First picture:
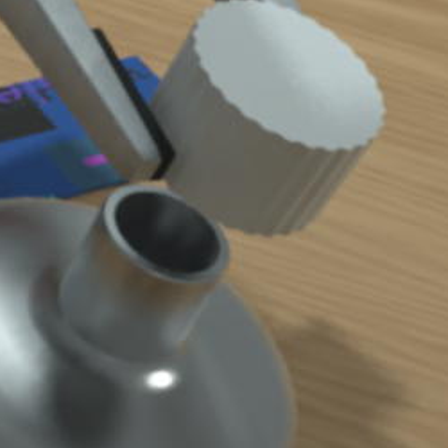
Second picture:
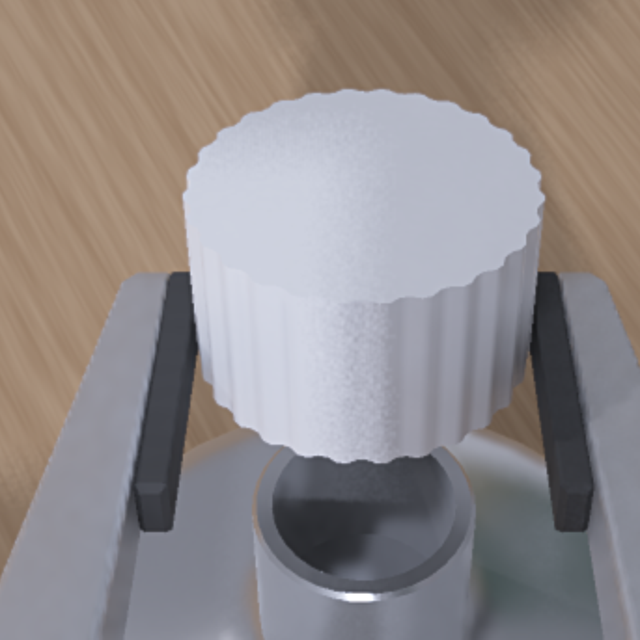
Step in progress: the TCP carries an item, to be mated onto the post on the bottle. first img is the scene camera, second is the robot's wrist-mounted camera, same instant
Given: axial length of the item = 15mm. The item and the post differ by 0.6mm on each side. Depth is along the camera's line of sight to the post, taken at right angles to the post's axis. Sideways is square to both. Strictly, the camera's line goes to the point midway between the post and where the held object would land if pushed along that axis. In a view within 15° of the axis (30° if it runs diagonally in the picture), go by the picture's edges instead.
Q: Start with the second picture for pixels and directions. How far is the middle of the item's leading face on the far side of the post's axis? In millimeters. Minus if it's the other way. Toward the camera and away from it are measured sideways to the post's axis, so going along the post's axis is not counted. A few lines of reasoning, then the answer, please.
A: The second picture: leading end at [363, 339], post at [363, 501]
The first picture: leading end at [232, 160], post at [167, 231]
Let g be the gap along the axis, d the offset away from the second picture's camera, and s the offset to the right in the second picture
s ≈ -0.1 mm
In the second picture it looks 12.7 mm out along the axis: 0.6 g + 0.8 d = 12.7
In the first picture it looks 11.9 mm out along the axis: 0.81 g - 0.39 d - 0.44 s = 11.9
Solving: g = 16.4 mm, d = 3.6 mm
Answer: 3.6

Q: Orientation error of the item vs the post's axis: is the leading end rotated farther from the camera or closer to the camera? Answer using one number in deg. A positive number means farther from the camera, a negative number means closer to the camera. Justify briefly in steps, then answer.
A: If it were straight, the item would be seen about 44° from end-on
It's seen about 47° from end-on
Its tail end leans 47 - 44 = 3° farther from the camera, so its leading end points closer to the camera
Answer: -3
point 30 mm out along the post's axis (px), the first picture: [265, 59]
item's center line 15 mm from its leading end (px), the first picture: [288, 75]
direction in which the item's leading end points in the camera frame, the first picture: [-0.34, 0.57, 0.75]
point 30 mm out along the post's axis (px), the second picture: [365, 243]
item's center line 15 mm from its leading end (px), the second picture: [363, 190]
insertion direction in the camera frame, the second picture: [0.00, 0.76, 0.64]
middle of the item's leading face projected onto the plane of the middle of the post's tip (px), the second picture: [362, 468]
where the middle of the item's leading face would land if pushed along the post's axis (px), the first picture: [180, 250]

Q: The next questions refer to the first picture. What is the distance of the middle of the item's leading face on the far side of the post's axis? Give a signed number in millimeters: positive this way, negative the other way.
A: -2.3

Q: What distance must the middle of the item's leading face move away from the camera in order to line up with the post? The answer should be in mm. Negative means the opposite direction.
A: 2.3

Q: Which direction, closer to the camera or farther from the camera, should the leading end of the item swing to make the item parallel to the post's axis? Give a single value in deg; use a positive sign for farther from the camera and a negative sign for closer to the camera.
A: -2
